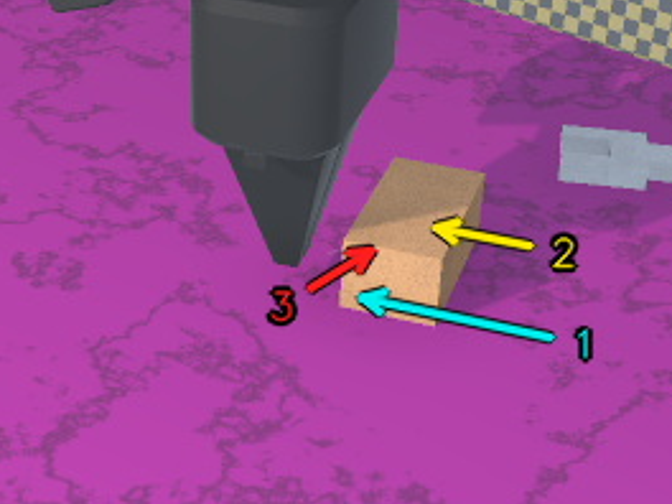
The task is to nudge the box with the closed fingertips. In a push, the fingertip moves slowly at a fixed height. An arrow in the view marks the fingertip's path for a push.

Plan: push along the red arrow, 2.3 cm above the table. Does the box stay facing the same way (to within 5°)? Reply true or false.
true
